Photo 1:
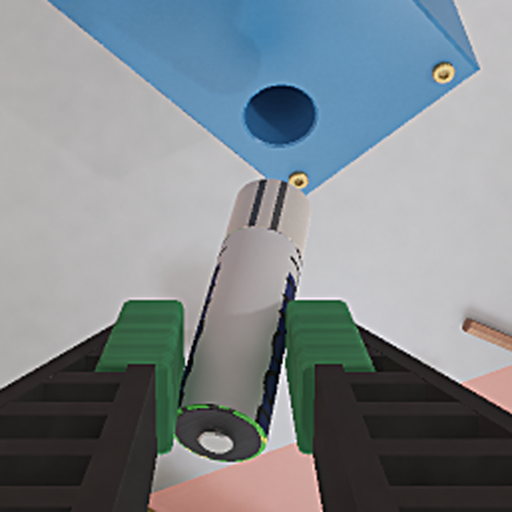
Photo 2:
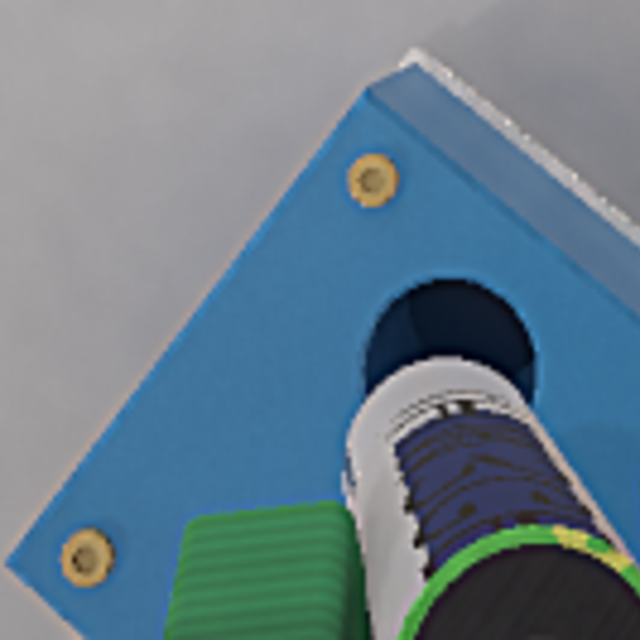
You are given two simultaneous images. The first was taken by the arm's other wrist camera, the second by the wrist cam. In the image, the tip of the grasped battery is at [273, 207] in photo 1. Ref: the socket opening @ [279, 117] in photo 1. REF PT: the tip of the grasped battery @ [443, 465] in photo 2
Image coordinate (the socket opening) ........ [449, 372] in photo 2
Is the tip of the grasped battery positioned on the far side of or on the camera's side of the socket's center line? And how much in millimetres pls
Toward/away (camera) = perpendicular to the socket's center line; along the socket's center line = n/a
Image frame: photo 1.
1 mm to the camera's side
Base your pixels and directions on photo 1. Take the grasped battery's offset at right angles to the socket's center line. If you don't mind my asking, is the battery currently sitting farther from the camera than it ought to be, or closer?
closer
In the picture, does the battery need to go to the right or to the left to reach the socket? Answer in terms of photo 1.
It needs to go to the right.
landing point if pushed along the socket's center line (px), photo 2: [478, 376]
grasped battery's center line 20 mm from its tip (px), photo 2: [472, 535]
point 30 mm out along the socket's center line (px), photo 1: [286, 211]
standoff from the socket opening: 30 mm
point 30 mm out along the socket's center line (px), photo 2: [408, 460]
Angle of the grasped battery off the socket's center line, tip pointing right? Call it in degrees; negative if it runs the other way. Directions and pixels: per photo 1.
11.1
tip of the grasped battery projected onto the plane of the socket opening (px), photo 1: [268, 114]
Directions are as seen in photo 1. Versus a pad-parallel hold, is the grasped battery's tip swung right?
yes
